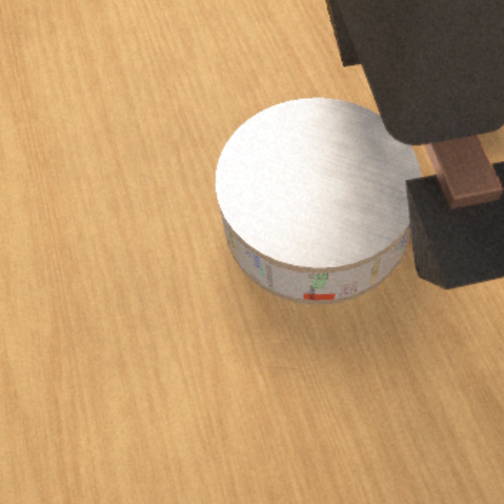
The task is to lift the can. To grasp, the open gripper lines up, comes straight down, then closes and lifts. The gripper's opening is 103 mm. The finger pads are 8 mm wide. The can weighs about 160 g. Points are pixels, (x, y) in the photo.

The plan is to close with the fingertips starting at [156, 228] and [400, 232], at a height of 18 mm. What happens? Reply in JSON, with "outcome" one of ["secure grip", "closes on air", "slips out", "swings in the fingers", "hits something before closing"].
{"outcome": "hits something before closing"}
